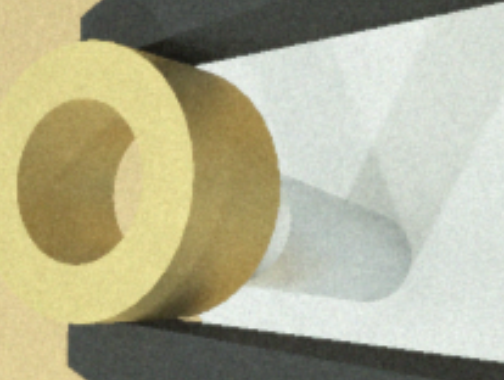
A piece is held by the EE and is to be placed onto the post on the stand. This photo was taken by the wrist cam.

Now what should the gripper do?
Tilt the piece's tail end 5° toward the top of the picture and 7° to the near side, pivoting on its leading end. Shift the piece 1 mm toward the bottom of the picture. Then slide it straight on.
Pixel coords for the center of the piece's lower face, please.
(171, 192)
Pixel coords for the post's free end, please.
(230, 220)
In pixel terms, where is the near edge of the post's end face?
(287, 236)
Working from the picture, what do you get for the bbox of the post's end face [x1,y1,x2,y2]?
[174, 158, 290, 284]
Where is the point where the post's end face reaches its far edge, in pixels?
(176, 205)
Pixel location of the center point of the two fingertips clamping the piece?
(99, 192)
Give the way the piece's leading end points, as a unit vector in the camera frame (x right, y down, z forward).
[0.63, 0.06, 0.78]
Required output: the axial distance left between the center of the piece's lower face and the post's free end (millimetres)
17 mm
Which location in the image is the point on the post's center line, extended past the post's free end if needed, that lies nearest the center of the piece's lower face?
(164, 203)
